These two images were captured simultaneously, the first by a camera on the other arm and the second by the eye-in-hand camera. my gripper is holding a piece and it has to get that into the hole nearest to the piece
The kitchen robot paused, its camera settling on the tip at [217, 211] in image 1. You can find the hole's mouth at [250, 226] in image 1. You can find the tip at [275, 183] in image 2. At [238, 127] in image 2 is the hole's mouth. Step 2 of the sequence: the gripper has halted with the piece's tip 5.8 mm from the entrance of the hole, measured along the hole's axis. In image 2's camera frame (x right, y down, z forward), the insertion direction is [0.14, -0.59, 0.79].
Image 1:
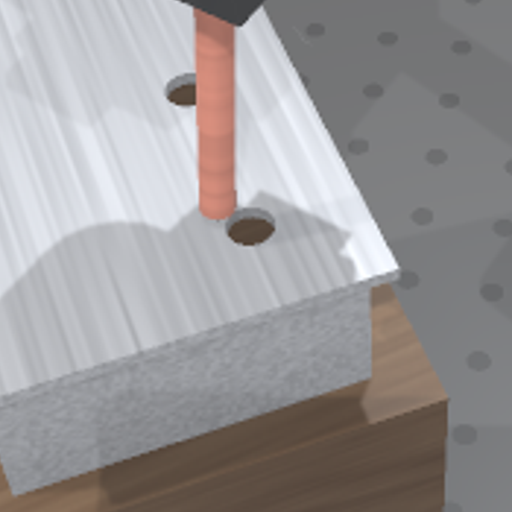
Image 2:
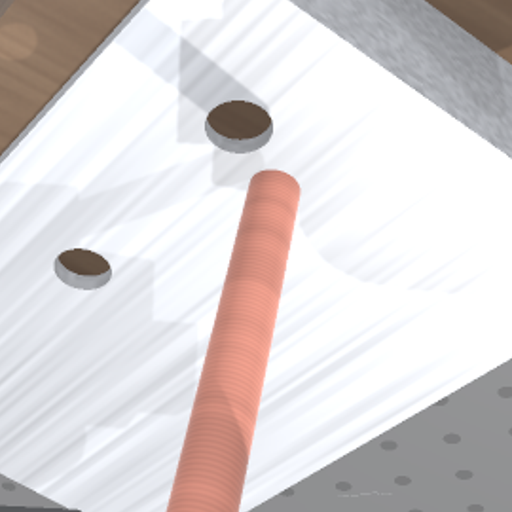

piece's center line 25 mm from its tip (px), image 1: [215, 62]
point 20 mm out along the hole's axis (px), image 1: [239, 127]
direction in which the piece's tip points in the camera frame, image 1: [-0.01, 0.73, 0.69]
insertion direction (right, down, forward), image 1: [0.06, 0.63, 0.77]
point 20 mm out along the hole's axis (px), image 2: [232, 271]
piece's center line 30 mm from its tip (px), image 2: [217, 444]
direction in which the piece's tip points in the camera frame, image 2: [0.29, -0.59, 0.76]
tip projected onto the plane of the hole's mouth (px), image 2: [275, 146]
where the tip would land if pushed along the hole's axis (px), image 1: [221, 238]
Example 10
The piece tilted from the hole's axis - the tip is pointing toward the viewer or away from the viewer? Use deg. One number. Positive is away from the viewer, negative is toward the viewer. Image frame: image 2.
0
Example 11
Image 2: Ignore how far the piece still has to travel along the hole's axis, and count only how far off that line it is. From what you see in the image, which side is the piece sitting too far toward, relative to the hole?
The right
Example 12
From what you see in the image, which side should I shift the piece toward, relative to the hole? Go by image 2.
The left
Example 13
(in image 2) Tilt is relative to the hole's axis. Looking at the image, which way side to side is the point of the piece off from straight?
Right
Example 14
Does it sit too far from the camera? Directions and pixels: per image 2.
Yes.
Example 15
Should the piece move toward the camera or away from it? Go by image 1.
away
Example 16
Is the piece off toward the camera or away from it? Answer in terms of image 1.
toward
